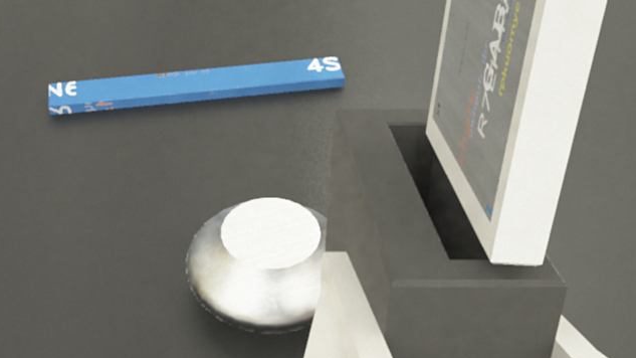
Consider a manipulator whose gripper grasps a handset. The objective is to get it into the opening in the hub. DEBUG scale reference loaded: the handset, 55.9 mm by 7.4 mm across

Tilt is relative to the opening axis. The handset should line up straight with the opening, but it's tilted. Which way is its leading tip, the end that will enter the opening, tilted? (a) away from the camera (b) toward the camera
b
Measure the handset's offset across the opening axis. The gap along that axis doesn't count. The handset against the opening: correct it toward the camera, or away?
away
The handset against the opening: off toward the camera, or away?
toward the camera
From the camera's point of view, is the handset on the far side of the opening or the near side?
The near side
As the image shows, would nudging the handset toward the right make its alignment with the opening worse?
Yes
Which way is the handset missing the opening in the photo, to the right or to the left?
It's missing it to the right.
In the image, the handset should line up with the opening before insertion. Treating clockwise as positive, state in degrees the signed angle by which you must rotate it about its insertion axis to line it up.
-2.0°
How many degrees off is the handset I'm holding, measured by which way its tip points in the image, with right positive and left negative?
-1.6°
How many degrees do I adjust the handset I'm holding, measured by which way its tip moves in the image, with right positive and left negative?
1.6°
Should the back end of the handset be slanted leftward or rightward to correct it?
It should be slanted leftward.
